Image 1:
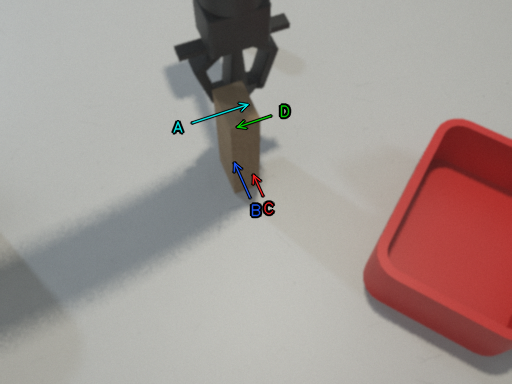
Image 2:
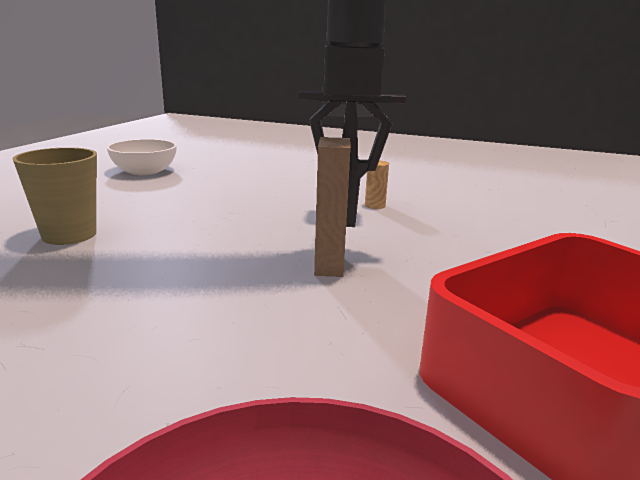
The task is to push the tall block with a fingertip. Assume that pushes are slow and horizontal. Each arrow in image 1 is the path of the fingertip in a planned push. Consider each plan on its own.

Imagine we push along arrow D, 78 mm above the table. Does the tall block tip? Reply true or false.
true

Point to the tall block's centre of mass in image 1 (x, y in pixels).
(237, 141)

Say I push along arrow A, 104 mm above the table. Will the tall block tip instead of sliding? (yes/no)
yes
